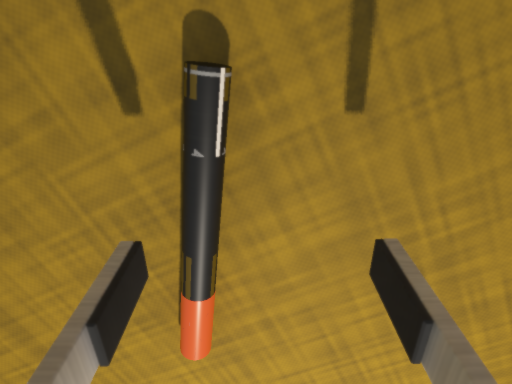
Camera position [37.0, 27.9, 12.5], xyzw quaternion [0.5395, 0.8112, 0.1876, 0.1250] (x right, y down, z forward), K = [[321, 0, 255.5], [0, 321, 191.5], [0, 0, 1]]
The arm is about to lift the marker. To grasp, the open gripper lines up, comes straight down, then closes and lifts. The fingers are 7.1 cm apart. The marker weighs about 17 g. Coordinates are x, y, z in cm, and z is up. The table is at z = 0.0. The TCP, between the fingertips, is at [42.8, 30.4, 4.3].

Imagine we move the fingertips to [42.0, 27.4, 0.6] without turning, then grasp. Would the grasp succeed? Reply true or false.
true

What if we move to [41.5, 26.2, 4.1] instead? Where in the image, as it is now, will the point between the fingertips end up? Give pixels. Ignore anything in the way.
[139, 172]

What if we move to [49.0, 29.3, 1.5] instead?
[183, 311]
